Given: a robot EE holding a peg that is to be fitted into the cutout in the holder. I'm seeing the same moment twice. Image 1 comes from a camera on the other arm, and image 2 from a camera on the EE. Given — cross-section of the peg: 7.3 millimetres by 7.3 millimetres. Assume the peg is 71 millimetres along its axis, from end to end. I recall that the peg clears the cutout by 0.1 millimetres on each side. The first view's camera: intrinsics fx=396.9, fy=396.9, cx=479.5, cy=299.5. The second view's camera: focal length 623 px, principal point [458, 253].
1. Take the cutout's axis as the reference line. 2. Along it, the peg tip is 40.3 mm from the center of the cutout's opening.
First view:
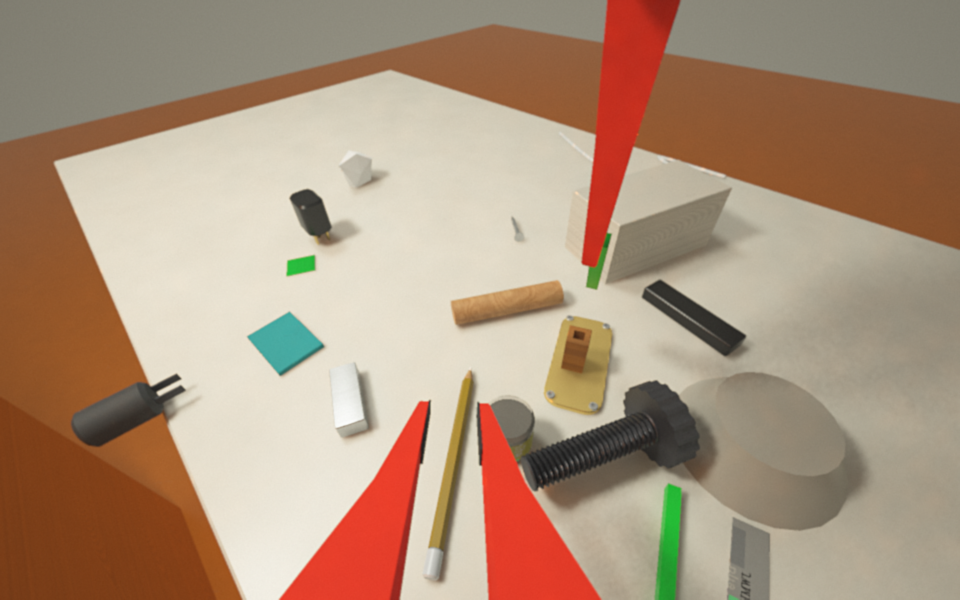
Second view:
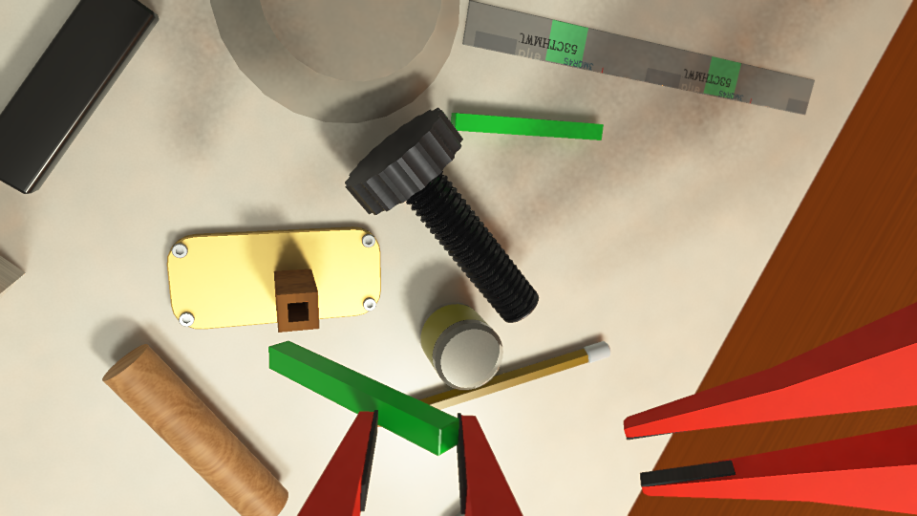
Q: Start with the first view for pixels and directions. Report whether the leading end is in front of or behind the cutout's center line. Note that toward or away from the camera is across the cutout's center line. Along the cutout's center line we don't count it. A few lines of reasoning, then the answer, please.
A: The first view: leading end at [592, 283], cutout at [579, 335]
The second view: leading end at [278, 353], cutout at [298, 312]
Let g be the gap along the axis, d the offset away from the first view's camera, and s the offset to the right in the first view
s ≈ 1.2 mm
In the first view it looks 33.1 mm out along the axis: 0.67 g + 0.75 d = 33.1
In the second view it looks -8.2 mm across the axis (right is positive): -0.99 d + 0.12 s = -8.2
Solving: g = 40.0 mm, d = 8.4 mm
So: behind
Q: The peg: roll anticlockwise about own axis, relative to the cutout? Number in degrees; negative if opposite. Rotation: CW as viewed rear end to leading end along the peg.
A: -2
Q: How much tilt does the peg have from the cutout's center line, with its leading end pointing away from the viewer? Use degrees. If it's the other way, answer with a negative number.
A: +33
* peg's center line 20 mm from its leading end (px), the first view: [594, 273]
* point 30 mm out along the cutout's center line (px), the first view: [586, 303]
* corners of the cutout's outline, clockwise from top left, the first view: [574, 329], [585, 332], [584, 340], [572, 337]
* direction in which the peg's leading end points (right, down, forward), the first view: [0.21, 0.24, 0.95]
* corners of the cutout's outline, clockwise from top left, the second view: [287, 303], [308, 301], [308, 320], [288, 322]
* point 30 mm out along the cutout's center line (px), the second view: [303, 342]
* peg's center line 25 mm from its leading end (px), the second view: [329, 378]
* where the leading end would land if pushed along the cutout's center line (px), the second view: [274, 310]
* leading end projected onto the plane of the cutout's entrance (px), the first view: [583, 326]
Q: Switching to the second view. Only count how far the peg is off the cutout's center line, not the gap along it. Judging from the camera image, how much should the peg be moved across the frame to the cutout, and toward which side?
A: 8.3 mm toward the right
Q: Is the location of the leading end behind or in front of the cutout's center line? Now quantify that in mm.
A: in front, 1.8 mm
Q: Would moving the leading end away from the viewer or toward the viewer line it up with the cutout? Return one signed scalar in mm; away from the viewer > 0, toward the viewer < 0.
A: +1.8
